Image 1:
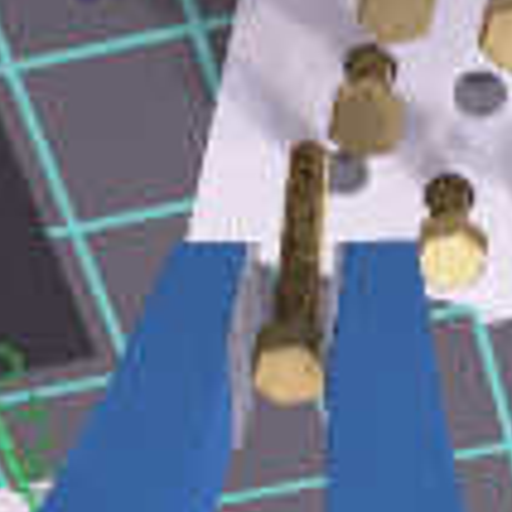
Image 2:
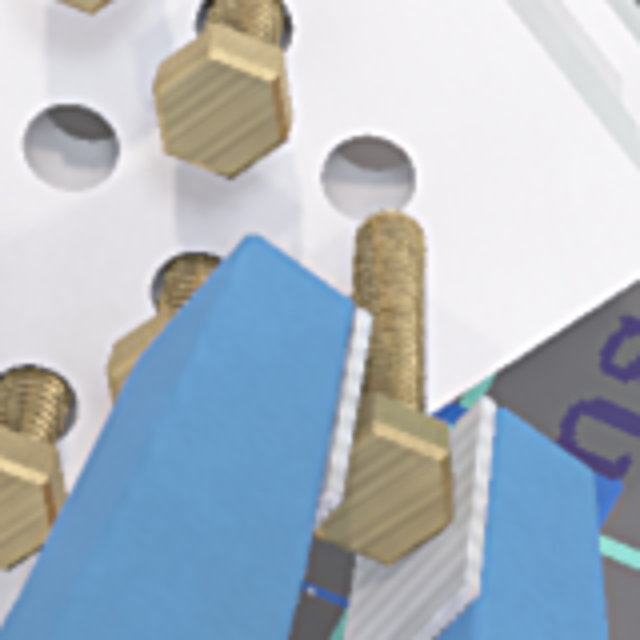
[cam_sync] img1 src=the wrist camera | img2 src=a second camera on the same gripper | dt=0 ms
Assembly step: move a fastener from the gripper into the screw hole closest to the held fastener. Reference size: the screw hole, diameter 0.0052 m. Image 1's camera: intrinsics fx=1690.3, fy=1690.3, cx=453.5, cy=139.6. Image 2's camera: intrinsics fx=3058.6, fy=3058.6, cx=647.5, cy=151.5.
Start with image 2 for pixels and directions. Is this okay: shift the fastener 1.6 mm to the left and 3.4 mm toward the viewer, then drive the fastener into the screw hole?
No. Tilt the fastener's back end 4.7 degrees away from the viewer, pivoting on its tip. Then make that move, and guide it straight in.
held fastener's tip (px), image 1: (309, 156)
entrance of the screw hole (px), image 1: (342, 173)
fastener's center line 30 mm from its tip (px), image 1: (291, 361)
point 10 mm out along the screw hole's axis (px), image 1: (337, 226)
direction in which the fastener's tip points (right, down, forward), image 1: [-0.02, -0.55, 0.83]
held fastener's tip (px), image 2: (390, 241)
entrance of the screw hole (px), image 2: (368, 178)
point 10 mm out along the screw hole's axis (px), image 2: (356, 259)
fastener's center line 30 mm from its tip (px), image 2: (382, 480)
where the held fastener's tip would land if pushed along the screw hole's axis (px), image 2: (390, 239)
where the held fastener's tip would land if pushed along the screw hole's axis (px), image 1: (309, 154)

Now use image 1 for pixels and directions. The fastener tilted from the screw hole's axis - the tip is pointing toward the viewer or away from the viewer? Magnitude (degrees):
toward, 4.8 degrees

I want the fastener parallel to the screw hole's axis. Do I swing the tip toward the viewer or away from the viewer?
away

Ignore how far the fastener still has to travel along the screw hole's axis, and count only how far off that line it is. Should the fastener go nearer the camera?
No

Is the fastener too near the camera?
Yes
